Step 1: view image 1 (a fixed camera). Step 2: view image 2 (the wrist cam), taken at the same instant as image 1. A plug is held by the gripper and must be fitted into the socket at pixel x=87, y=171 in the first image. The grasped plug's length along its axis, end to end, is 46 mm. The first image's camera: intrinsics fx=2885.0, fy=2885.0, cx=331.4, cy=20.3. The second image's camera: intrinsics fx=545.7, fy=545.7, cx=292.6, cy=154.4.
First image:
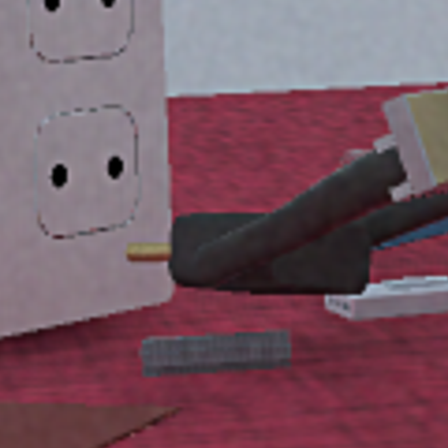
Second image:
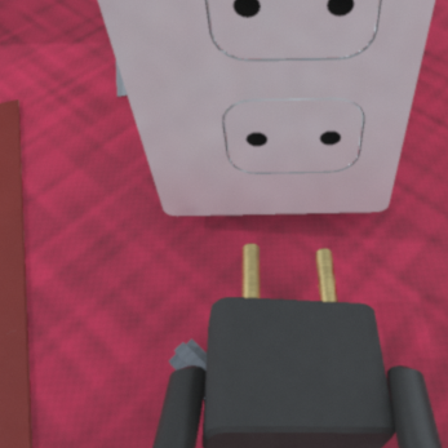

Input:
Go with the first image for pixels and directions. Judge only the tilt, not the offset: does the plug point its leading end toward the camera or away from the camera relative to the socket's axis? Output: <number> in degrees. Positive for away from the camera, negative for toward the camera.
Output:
-1
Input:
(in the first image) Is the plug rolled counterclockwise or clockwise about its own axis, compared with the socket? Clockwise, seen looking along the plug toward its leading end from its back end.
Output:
clockwise
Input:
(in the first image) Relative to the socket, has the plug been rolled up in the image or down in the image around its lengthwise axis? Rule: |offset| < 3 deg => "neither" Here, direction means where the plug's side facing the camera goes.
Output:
up
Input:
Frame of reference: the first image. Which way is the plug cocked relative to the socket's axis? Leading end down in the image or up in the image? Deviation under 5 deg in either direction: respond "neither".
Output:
neither
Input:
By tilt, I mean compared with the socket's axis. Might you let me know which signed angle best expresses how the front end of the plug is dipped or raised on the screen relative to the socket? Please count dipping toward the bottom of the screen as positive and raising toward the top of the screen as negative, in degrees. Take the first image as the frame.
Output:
+3°
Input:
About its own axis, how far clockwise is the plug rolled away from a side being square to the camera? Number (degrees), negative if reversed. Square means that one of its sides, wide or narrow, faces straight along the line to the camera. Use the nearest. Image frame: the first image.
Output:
5
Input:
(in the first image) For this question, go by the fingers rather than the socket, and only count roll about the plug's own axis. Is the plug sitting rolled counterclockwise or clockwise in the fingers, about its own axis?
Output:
clockwise
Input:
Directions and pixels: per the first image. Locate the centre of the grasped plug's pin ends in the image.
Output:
[157, 255]
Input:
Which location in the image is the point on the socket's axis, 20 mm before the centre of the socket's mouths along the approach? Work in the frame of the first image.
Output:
[153, 174]
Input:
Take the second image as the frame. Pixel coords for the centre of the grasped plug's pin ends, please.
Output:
[287, 249]
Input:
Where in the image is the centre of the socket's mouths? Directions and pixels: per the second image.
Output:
[293, 138]
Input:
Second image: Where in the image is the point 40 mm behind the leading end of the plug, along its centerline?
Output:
[297, 412]
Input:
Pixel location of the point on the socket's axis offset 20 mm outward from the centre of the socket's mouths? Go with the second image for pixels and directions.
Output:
[295, 201]
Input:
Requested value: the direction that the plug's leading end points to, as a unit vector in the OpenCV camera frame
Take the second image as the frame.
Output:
[-0.06, -0.72, 0.69]
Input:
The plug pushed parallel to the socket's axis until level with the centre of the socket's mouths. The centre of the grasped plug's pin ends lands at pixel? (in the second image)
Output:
[286, 182]
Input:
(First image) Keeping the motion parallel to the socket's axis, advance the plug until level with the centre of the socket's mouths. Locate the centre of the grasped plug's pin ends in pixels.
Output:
[84, 250]
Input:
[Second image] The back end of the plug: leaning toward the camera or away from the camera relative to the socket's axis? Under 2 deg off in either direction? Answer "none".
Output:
toward
